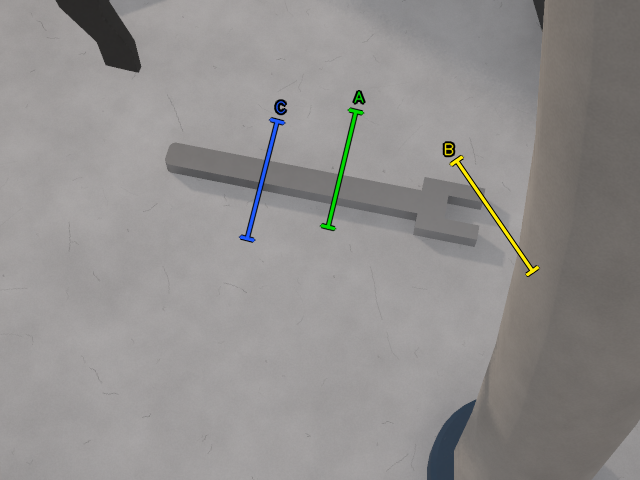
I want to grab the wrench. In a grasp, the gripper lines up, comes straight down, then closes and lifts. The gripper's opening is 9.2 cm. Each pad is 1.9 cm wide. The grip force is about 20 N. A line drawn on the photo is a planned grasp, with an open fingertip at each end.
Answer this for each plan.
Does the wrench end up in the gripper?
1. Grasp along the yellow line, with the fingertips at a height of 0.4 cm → No
